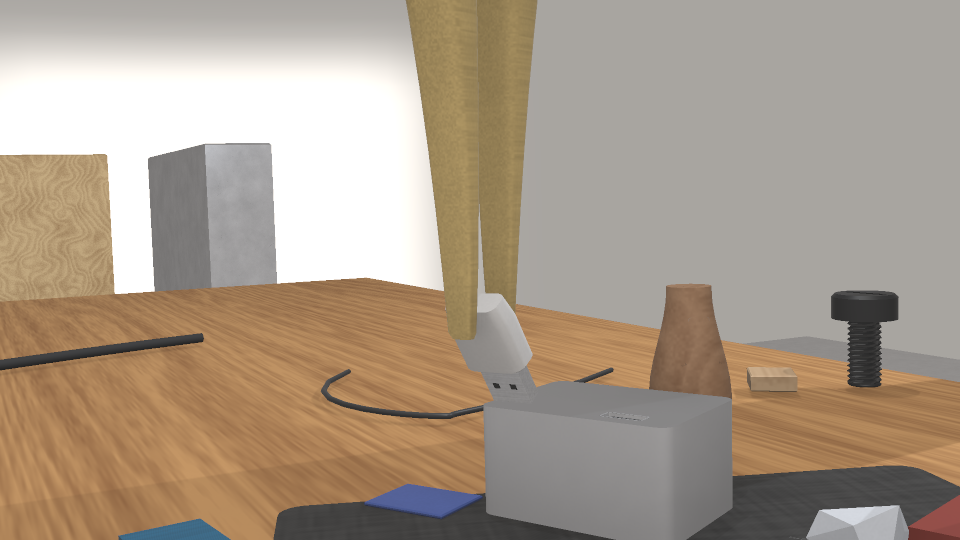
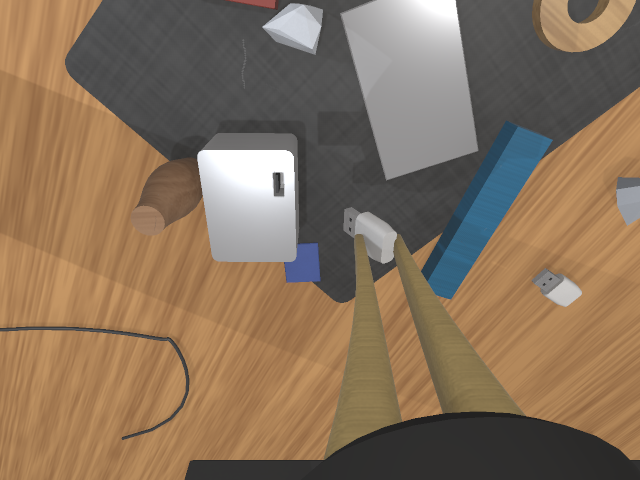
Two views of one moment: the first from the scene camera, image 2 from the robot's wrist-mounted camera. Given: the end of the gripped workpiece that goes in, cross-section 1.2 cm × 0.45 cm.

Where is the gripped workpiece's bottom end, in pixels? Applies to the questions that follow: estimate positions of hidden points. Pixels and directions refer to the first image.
(516, 397)
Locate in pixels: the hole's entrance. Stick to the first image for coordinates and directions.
(624, 416)
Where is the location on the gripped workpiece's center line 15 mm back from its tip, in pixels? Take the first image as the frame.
(496, 353)
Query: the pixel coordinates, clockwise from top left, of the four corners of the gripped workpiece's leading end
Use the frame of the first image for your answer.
(501, 389), (539, 392), (531, 404), (493, 401)
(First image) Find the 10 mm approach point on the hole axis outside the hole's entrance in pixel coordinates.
(623, 381)
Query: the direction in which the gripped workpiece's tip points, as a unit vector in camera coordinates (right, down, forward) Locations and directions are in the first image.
[0.35, 0.81, 0.47]
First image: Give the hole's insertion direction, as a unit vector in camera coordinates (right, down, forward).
[0.03, 1.00, 0.08]
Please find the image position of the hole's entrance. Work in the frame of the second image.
(278, 184)
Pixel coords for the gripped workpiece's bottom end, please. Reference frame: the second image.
(347, 218)
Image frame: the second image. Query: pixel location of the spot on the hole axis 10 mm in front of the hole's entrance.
(276, 192)
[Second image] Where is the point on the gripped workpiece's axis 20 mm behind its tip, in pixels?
(372, 236)
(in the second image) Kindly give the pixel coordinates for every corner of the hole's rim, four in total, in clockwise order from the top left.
(272, 172), (283, 172), (284, 196), (274, 196)
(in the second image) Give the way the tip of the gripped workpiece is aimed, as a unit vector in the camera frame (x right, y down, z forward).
[-0.53, -0.44, 0.73]
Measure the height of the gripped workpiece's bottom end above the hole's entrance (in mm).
10.4 mm
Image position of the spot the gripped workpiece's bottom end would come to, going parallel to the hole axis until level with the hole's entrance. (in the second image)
(346, 209)
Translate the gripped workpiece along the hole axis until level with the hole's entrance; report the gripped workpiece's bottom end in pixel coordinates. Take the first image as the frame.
(517, 436)
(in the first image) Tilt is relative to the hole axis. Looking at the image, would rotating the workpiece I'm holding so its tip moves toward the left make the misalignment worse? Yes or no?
No
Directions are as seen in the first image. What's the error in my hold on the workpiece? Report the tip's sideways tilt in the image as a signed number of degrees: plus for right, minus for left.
17°
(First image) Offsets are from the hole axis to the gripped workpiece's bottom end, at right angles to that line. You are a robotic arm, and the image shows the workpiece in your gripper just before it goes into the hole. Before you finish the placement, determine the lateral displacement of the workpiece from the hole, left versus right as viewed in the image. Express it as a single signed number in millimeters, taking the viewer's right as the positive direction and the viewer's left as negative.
-29.3 mm
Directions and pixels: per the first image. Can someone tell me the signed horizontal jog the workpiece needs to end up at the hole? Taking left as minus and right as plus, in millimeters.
+29.3 mm
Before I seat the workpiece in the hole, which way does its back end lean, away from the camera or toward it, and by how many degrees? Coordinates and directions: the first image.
Toward the camera, by 27 degrees.
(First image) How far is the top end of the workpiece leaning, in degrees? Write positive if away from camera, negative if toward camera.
-27°
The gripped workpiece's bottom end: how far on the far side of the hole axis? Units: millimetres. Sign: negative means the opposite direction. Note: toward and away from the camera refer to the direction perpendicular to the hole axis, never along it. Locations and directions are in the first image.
-22.3
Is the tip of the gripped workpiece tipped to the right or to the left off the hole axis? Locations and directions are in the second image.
Left
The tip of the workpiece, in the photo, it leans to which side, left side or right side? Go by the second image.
left
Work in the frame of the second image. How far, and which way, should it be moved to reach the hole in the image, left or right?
34.7 mm left
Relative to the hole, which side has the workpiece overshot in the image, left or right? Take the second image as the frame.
Right
